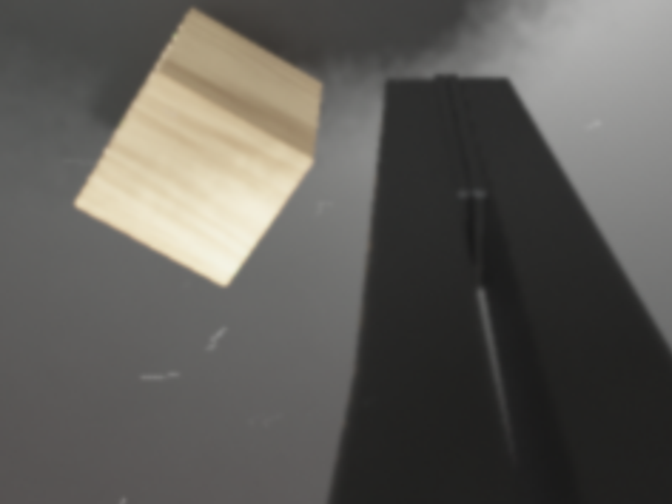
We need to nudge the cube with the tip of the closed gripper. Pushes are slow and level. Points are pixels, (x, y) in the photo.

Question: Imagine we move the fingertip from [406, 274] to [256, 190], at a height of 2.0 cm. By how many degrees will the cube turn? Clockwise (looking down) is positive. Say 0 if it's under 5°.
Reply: 0

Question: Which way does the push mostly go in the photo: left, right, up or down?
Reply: left
